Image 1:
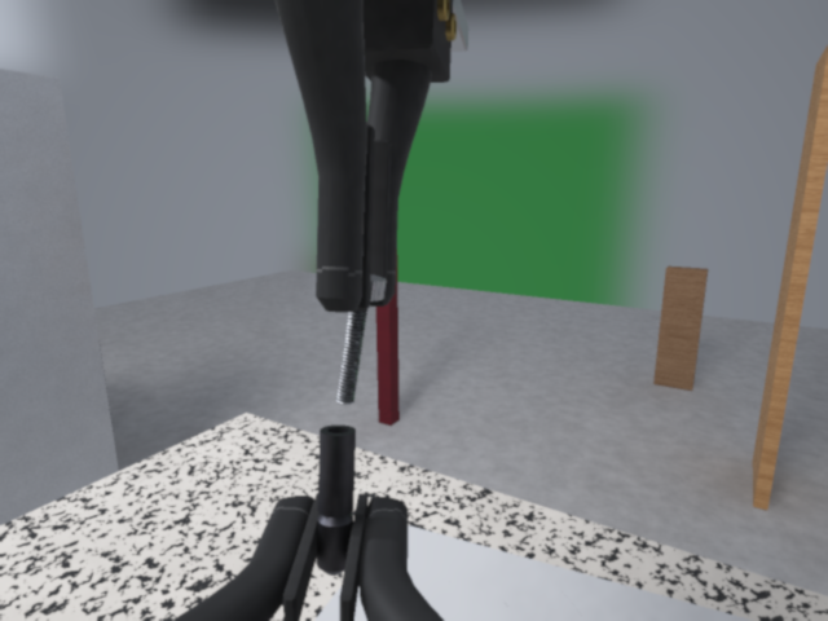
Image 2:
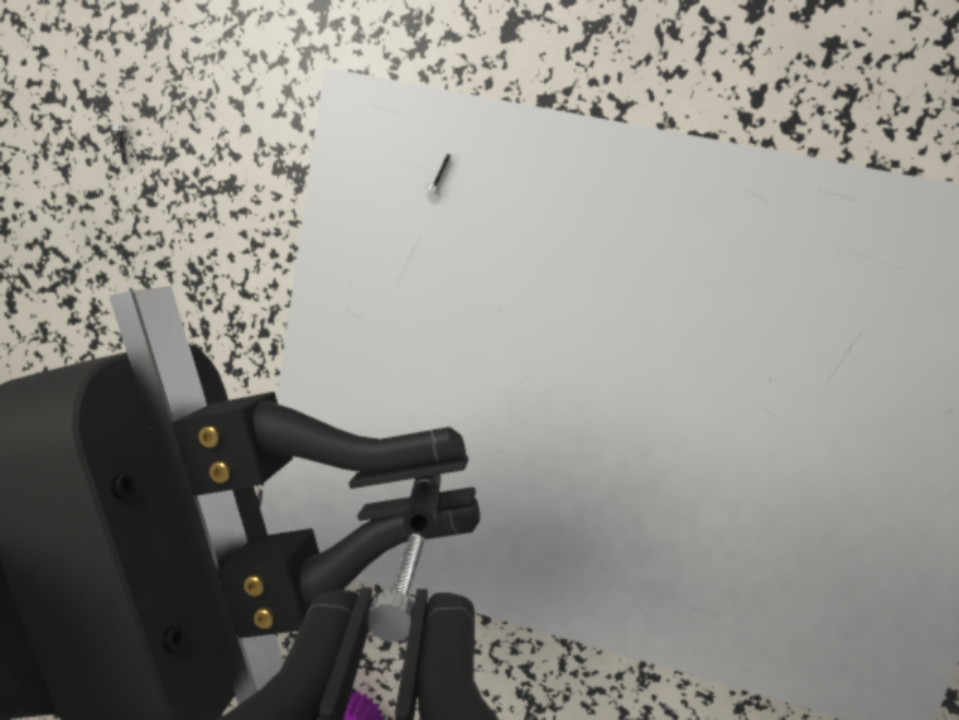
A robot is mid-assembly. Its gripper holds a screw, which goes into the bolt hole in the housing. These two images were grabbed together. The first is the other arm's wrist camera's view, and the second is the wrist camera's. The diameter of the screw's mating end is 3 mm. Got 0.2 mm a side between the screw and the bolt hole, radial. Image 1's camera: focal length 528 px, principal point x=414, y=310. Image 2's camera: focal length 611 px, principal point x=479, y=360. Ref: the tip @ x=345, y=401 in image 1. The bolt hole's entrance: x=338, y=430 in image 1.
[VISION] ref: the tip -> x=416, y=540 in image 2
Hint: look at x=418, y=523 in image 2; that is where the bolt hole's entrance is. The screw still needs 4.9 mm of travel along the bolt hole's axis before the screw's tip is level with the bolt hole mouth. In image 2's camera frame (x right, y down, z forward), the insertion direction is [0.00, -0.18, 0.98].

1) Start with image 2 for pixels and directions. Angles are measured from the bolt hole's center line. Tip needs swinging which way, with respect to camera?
Away from the camera.
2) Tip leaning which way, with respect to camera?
Toward the camera.
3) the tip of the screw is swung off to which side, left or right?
right
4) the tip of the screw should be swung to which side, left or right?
left
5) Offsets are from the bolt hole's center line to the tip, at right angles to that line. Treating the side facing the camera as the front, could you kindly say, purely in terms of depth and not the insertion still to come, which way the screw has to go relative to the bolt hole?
Toward the front
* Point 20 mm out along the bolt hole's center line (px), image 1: x=341, y=308
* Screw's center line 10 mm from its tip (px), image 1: x=353, y=342
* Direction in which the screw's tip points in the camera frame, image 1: [-0.16, 0.97, 0.21]
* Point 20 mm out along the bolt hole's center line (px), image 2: x=406, y=579
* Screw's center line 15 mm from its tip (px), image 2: x=398, y=597
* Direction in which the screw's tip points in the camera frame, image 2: [0.10, -0.32, 0.94]
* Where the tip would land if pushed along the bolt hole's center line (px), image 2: x=418, y=528
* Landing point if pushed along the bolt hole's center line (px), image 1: x=344, y=430
